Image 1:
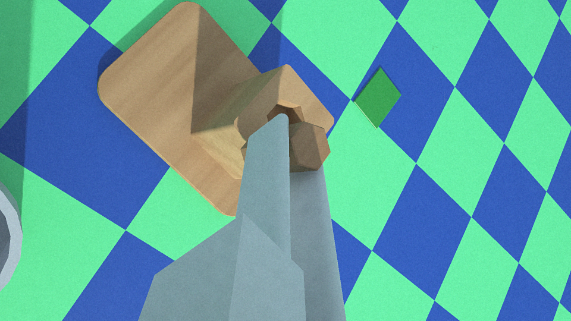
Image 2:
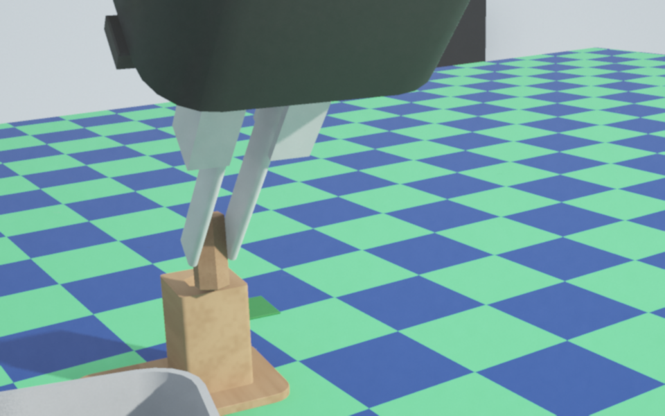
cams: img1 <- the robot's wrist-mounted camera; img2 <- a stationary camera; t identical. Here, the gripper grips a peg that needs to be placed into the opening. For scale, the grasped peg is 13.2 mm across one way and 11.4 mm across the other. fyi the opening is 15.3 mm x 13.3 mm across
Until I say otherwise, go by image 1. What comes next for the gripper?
Tilt the peg's tail end 2° down in the image and 4° closer to the camera, pivoting on its leading end. Move the peg 9 mm up in the image and 13 mm farther from the camera. Then push it straight in.
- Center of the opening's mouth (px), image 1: (287, 122)
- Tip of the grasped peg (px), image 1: (258, 154)
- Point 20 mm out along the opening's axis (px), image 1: (322, 115)
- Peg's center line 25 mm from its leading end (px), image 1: (307, 146)
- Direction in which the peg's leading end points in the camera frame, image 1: [-0.56, 0.07, 0.83]
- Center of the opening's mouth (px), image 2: (203, 279)
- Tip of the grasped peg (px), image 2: (212, 286)
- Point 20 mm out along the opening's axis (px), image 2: (199, 230)
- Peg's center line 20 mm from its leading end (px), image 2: (207, 233)
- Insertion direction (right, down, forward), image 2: [0.03, 0.96, 0.27]
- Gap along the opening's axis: 3 mm
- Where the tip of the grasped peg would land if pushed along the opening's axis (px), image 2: (212, 293)
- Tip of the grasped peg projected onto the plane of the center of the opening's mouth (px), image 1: (254, 154)

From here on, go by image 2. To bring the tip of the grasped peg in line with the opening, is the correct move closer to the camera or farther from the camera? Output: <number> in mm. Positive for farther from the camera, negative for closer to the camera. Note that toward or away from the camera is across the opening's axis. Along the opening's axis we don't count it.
16
